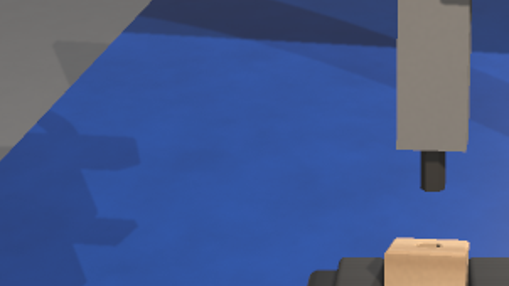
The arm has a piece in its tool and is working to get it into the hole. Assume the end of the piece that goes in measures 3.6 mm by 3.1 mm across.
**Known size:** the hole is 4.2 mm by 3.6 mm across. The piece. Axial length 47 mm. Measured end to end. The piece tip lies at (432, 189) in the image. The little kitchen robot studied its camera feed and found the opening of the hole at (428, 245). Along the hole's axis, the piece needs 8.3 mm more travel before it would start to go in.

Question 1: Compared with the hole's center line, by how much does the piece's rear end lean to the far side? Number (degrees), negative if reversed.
-8.1

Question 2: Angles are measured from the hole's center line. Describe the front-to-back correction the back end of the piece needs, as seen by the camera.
Leaning away from the camera

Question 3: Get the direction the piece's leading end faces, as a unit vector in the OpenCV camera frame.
[-0.02, 0.97, 0.22]

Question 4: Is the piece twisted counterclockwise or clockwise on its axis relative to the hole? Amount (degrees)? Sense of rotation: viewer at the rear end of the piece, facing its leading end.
Hard to tell from this view: probably between 12.0 deg clockwise and 19.0 deg counterclockwise. A closer look or another angle would help.

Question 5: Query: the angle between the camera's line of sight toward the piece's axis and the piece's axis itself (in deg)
74.6

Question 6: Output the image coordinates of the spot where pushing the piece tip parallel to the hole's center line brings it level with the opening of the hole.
(431, 246)

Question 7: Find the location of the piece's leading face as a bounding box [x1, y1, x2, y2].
[420, 186, 444, 192]

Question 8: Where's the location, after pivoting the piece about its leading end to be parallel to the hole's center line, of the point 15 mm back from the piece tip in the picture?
(435, 83)

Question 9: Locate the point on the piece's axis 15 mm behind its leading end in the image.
(434, 84)
